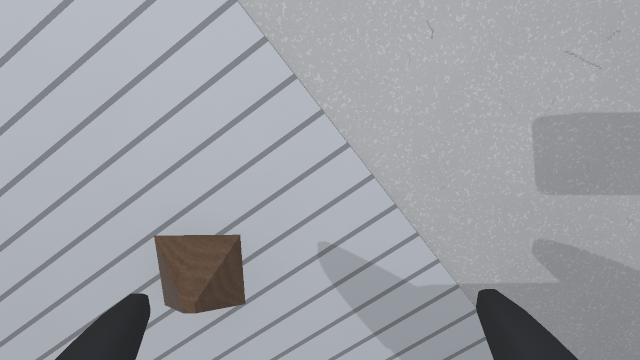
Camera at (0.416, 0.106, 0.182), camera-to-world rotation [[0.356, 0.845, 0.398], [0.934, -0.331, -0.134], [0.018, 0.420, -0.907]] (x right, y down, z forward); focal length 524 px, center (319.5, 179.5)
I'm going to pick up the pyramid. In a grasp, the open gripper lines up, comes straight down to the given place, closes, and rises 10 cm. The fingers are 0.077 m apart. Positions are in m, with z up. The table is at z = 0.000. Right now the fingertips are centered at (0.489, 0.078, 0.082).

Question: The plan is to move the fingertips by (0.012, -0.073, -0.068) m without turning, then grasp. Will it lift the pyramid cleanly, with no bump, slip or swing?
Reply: No

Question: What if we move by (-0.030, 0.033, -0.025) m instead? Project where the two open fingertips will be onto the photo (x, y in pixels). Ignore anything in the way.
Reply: (238, 106) and (550, 104)

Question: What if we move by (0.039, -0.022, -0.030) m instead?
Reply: (173, 355) and (412, 352)

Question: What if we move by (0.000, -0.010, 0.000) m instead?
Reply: (110, 316) and (435, 312)
